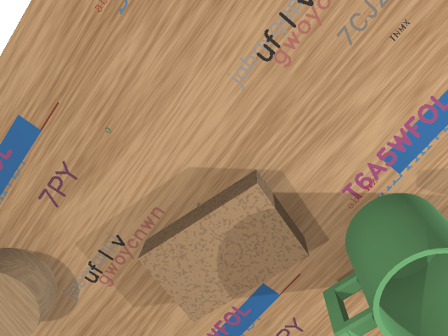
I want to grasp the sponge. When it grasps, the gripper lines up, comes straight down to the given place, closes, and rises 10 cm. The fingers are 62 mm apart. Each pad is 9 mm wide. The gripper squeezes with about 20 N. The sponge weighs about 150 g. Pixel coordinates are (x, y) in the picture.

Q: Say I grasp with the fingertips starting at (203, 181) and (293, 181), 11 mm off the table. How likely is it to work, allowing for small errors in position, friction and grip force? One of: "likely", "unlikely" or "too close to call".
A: unlikely
